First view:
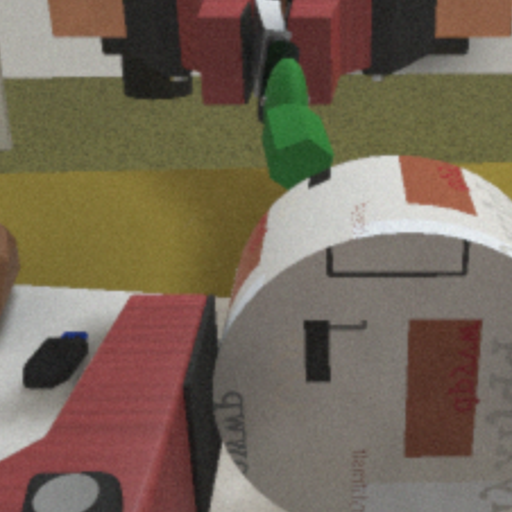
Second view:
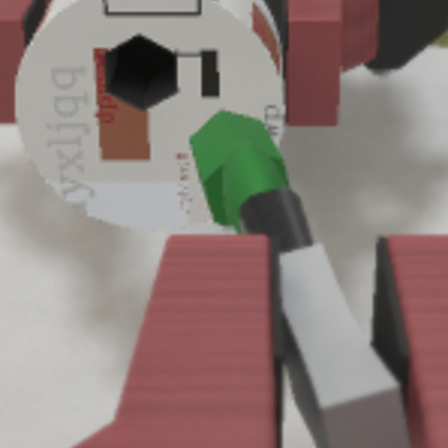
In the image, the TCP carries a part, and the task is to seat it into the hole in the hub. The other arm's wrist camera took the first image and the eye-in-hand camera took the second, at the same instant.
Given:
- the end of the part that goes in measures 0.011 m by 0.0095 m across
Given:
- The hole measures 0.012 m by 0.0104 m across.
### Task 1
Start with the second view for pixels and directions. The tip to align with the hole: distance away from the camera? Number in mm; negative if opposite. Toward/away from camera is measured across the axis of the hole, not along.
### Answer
3
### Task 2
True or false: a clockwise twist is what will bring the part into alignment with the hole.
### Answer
True
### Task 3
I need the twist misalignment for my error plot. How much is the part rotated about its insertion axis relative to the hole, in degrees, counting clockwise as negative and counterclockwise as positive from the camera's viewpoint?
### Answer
12°
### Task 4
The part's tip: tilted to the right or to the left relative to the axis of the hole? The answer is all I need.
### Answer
left
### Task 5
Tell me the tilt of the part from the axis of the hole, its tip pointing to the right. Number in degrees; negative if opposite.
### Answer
-9
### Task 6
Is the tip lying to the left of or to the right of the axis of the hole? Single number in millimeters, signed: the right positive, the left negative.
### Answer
14
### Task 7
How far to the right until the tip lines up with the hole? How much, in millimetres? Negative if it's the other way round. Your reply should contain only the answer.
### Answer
-14
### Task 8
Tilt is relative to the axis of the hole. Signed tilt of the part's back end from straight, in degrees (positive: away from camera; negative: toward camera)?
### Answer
-7°
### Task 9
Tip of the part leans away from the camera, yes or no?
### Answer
Yes
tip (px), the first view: (302, 167)
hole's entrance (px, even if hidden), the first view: (401, 256)
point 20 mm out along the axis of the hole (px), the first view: (392, 194)
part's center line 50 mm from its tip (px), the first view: (271, 61)
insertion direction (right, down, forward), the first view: [0.03, 0.43, -0.90]
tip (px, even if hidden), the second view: (229, 147)
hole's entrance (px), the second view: (141, 73)
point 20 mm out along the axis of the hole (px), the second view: (127, 127)
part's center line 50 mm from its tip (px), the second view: (313, 338)
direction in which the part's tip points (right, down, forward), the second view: [-0.19, -0.36, 0.91]
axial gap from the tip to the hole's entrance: 28 mm
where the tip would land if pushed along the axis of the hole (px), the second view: (233, 67)
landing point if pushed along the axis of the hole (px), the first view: (293, 249)
